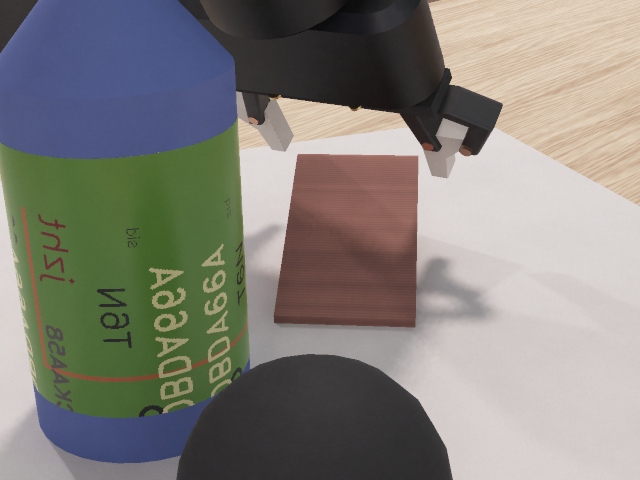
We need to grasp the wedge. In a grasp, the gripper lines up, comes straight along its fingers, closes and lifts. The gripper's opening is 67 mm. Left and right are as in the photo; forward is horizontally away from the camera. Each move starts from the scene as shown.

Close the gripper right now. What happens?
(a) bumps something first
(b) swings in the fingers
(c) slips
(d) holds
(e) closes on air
c

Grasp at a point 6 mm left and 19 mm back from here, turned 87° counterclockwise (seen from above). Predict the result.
It slips out of the fingers as they lift.
